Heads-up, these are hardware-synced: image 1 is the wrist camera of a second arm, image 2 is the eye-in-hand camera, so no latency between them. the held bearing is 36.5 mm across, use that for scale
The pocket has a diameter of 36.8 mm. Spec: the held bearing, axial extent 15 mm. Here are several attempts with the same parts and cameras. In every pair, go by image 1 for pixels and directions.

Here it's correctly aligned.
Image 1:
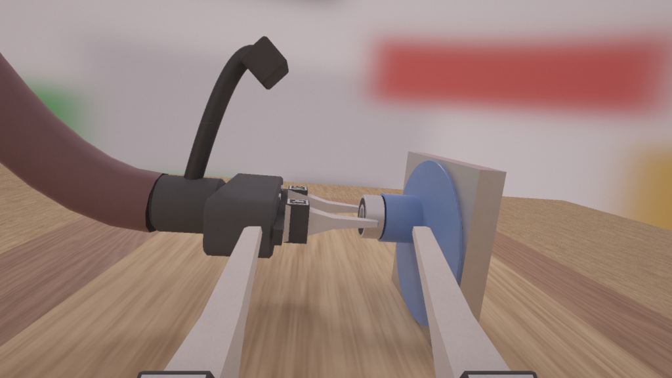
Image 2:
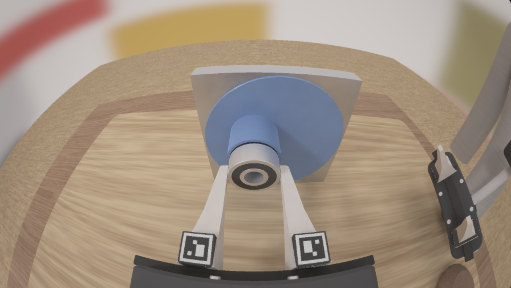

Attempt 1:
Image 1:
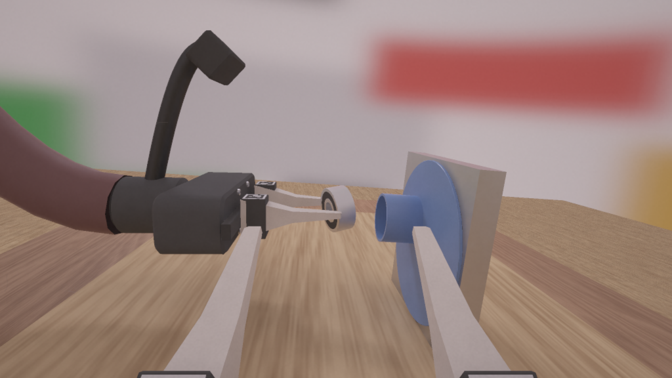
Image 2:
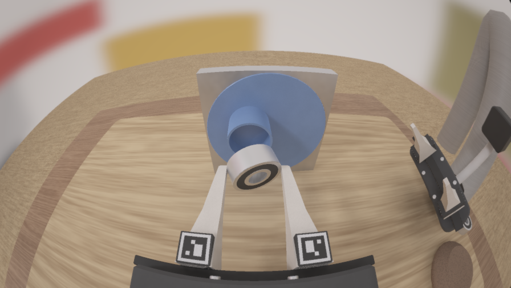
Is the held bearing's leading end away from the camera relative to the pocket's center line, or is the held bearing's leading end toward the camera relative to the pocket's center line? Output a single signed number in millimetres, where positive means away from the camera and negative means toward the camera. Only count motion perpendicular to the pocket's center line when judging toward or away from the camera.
-1.6
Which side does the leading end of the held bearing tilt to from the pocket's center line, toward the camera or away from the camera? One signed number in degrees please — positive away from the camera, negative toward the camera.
16
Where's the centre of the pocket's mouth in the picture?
(380, 217)
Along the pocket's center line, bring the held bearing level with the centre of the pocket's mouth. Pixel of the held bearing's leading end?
(381, 209)
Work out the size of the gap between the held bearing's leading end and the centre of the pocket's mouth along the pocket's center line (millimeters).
30.7 mm

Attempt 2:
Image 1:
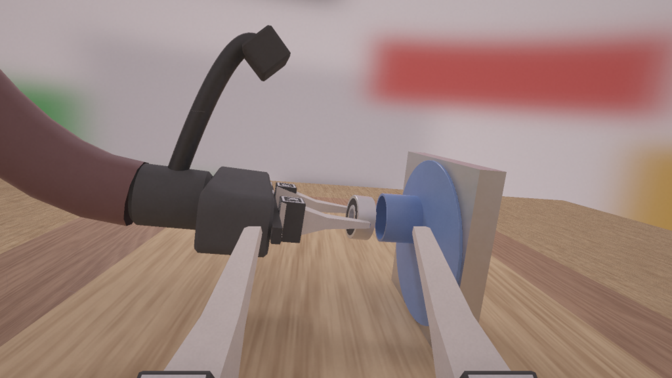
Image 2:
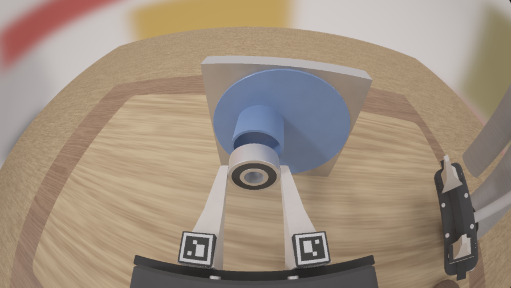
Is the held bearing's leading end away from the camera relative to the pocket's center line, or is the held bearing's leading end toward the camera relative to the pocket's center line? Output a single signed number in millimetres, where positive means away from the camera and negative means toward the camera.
1.5
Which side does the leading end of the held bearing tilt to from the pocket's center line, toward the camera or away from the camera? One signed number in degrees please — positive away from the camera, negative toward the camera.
8
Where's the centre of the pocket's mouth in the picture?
(380, 217)
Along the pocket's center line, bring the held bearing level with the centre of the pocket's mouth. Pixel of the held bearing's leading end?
(380, 219)
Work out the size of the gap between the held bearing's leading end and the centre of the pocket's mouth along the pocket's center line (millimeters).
10.4 mm

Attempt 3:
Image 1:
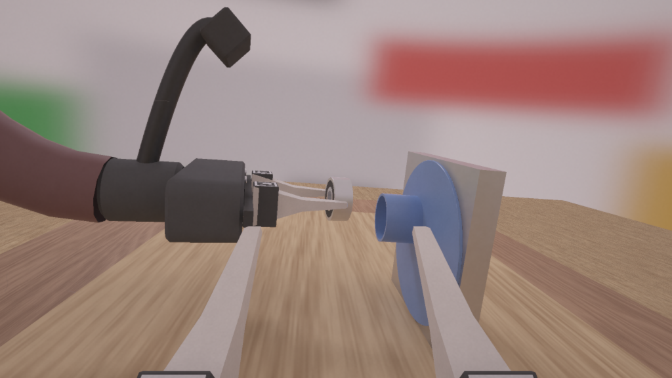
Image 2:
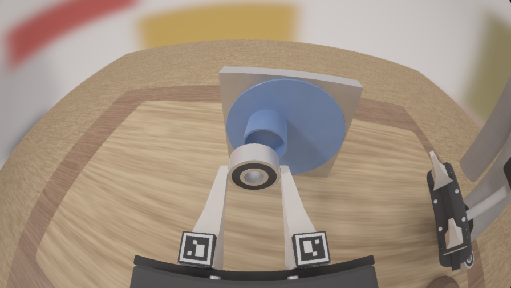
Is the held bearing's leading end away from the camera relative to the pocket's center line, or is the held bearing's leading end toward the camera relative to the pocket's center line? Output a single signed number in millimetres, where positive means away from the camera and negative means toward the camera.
2.1
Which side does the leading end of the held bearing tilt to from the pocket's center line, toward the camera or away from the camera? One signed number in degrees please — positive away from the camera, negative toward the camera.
8
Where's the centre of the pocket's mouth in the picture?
(380, 217)
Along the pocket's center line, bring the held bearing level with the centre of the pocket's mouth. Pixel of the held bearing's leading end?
(380, 201)
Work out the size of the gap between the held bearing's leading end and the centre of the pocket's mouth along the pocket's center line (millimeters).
29.8 mm

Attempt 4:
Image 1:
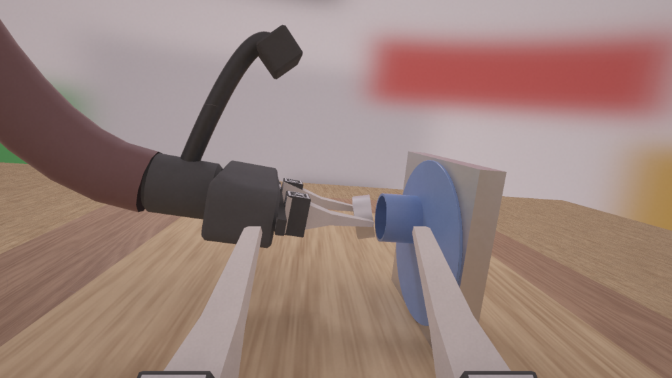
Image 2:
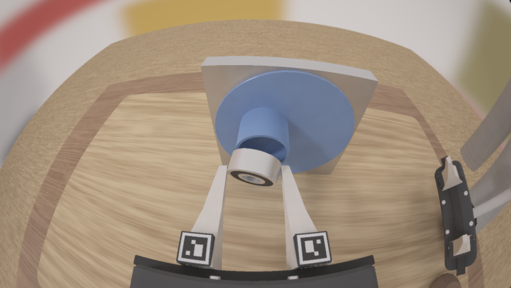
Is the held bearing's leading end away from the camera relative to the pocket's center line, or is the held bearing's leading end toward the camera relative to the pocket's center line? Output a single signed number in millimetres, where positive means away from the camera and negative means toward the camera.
3.7
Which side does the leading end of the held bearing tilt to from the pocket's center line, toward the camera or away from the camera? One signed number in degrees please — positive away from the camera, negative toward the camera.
-13
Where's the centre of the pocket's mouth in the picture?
(380, 217)
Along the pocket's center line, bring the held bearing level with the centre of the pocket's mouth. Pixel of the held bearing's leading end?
(379, 216)
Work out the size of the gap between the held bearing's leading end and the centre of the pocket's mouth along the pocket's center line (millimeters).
6.3 mm
